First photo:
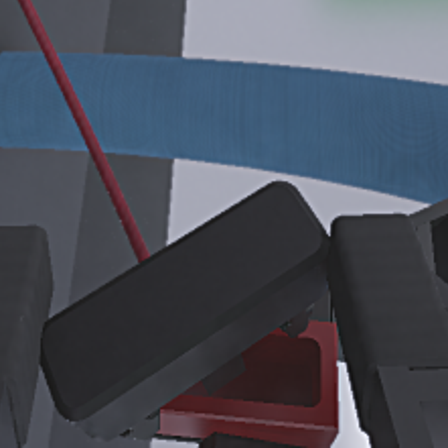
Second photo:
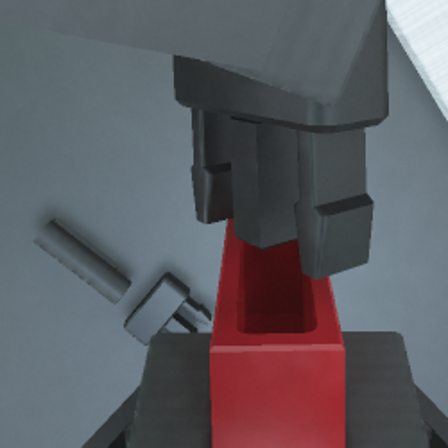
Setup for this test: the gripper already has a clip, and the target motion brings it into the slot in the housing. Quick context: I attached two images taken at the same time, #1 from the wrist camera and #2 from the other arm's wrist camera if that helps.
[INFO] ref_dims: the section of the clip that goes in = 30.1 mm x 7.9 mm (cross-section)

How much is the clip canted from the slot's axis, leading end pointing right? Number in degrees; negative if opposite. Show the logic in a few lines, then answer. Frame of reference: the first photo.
Leading end at [214, 356]
30 mm back along its center line: [186, 291]
If it were straight, that would be at [209, 286]
The difference has a component of 23.1 px left
At about 8.89 px/mm, that's 23.1 / 8.89 = 2.6 mm
Its tail end leans asin(2.6 / 30) = 5° that way, so its leading end points right
Answer: 5
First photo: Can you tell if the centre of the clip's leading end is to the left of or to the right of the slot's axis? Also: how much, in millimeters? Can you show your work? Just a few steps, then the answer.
Leading end at [214, 356], slot at [214, 362]
Gap along the axis ≈ 3.6 mm
Pushed straight in, it lands at [214, 362]
Its miss has a component of 0.5 px right
Scale that way ≈ 6.84 px/mm
Offset = 0.5 / 6.84 = 0.1 mm
Answer: Right, 0.1 mm
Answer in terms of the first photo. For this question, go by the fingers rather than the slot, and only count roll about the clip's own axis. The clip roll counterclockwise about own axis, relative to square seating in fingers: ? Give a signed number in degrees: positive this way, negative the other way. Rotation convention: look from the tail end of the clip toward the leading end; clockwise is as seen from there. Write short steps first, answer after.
Across its leading end, its midline runs from [129, 413] to [293, 302]
Square in the fingers, that would run from [120, 362] to [309, 349]
So it's rolled about 27° counterclockwise
Answer: 27
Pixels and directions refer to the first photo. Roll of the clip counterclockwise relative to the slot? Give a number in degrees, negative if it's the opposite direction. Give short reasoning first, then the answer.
Across its leading end, its midline runs from [129, 413] to [293, 302]
Matched to the slot, that would run from [121, 349] to [310, 363]
So it's rolled about 35° counterclockwise
Answer: 35
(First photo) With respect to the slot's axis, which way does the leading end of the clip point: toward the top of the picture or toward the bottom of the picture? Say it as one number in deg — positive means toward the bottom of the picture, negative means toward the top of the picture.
-1
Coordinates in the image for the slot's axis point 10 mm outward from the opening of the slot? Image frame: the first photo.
[212, 343]
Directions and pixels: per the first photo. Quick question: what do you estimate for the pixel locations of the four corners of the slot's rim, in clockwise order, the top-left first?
[114, 319], [320, 338], [321, 408], [104, 386]
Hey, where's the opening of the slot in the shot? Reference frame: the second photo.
[274, 264]
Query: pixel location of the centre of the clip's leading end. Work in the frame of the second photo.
[273, 238]
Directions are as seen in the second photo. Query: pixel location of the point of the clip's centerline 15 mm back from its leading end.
[268, 122]
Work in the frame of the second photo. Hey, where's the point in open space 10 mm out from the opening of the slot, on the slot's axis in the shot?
[272, 190]
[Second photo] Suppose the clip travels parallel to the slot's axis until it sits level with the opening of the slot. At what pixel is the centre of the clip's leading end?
[273, 264]
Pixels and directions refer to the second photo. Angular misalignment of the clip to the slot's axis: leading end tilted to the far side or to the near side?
Near side
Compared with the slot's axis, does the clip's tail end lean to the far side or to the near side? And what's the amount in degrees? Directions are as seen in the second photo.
Far side, 5 degrees
